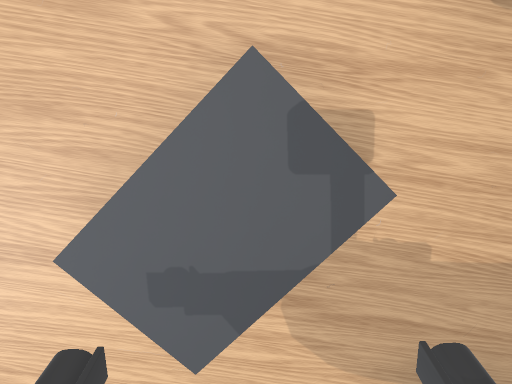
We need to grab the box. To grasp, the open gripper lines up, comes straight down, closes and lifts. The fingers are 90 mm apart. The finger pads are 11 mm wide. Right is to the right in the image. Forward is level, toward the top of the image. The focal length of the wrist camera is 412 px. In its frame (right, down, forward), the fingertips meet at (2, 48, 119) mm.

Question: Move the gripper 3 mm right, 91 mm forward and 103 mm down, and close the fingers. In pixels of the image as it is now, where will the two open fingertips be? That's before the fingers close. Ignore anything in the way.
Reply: (171, 50) and (362, 46)

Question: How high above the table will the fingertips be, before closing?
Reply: 38 mm

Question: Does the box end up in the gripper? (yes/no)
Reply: no

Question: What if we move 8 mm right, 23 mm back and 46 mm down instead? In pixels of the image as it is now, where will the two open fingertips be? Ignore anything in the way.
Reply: (171, 333) and (388, 329)

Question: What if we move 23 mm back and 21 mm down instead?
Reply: (133, 374) and (387, 370)
